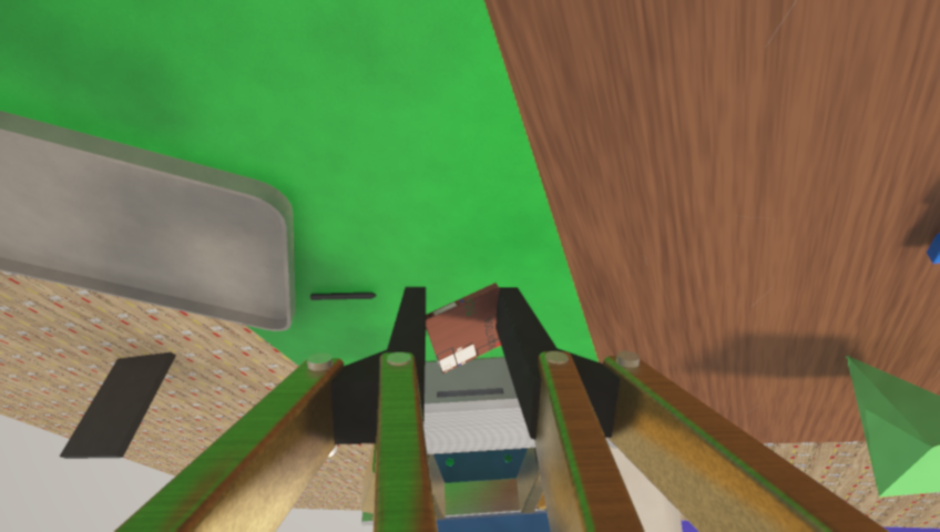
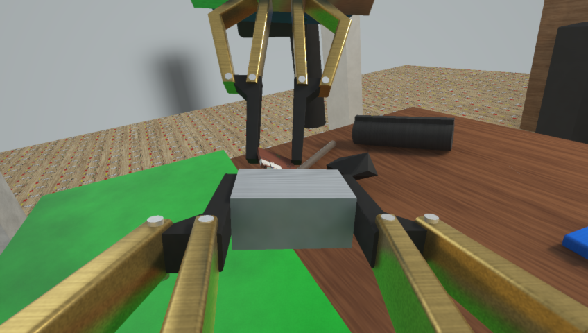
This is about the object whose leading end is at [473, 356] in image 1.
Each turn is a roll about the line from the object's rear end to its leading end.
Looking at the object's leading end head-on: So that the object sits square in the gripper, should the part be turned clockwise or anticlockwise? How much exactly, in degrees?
anticlockwise, 23°
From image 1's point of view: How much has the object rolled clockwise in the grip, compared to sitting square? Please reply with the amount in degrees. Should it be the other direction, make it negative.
-23
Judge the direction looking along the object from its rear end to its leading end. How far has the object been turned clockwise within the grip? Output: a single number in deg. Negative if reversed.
-23
